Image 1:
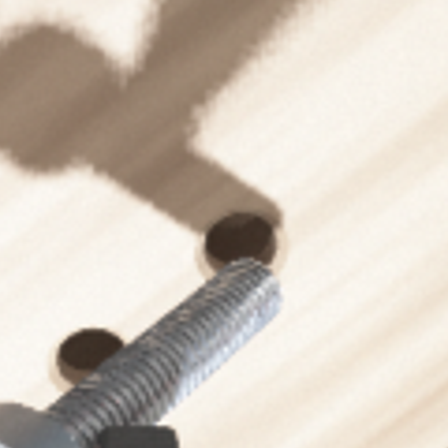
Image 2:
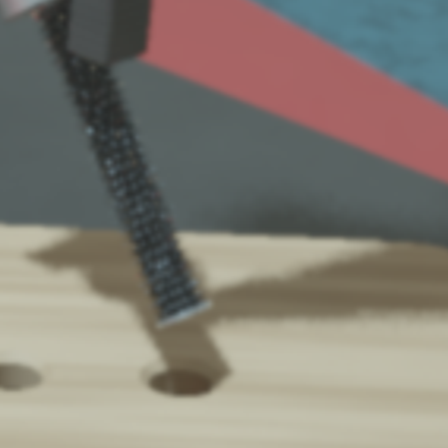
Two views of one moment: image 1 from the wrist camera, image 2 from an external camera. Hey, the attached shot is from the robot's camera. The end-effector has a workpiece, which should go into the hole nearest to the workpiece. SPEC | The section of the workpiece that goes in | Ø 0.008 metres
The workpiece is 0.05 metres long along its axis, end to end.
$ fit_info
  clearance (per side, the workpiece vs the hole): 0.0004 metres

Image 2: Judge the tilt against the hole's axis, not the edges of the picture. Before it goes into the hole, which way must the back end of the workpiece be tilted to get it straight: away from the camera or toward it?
The back end must be tilted 24° toward the camera.

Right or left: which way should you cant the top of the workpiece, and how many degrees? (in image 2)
Right, 26 degrees

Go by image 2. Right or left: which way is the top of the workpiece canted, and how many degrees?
Left, 26 degrees

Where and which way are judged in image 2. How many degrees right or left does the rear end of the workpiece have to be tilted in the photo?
26° right.
